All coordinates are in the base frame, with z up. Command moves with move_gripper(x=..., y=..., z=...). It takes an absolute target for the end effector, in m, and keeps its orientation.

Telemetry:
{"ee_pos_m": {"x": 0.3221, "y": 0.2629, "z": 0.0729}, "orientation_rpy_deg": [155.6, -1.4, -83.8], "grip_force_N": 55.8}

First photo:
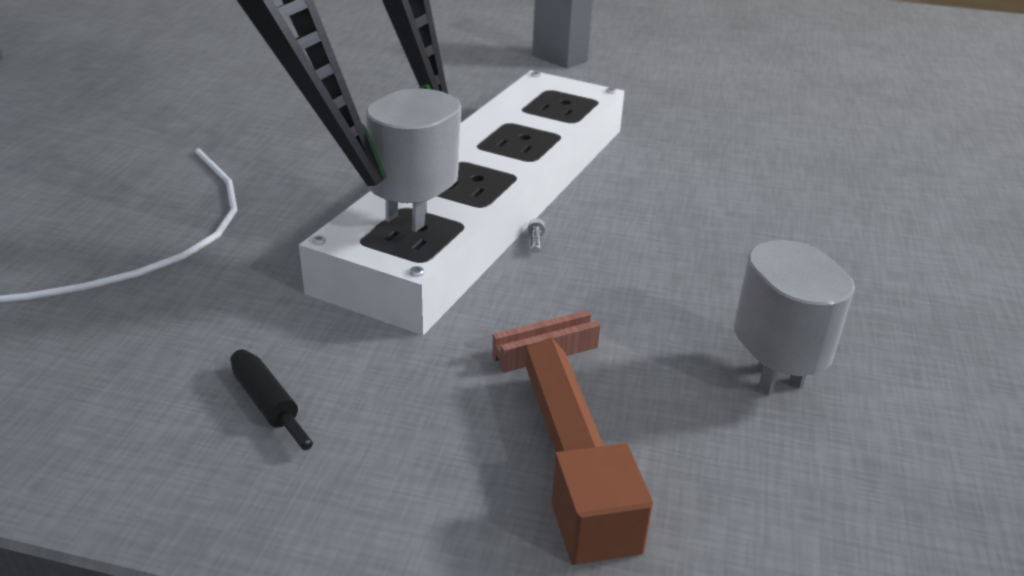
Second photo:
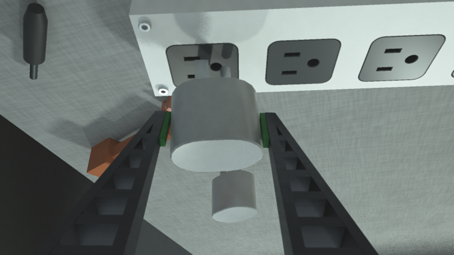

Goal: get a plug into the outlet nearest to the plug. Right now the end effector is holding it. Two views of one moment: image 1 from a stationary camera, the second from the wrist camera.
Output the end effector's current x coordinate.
0.3221
